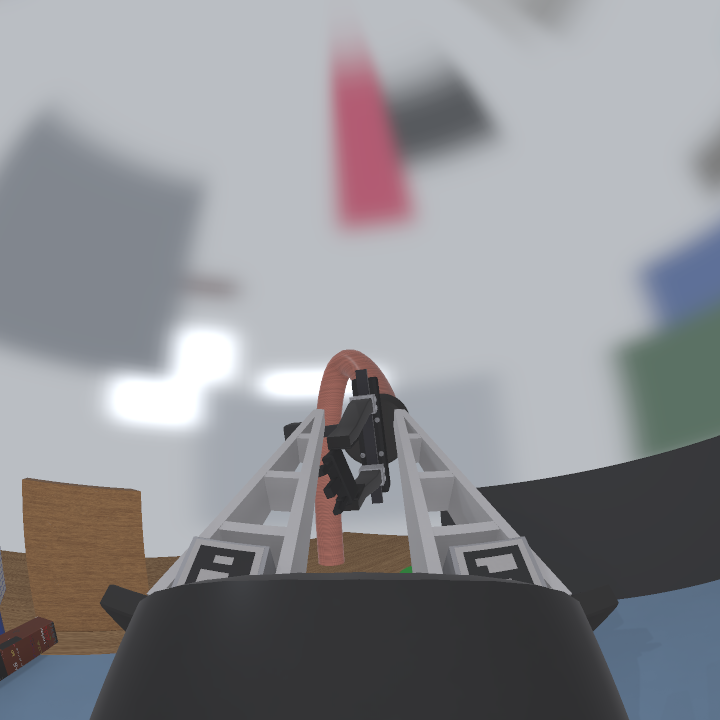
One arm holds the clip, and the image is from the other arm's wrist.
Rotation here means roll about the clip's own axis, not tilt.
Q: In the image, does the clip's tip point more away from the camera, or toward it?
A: toward
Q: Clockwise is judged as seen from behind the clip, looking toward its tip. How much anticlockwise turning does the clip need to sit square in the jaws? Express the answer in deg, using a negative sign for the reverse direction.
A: +15.3
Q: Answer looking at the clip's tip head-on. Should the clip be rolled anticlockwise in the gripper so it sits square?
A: no
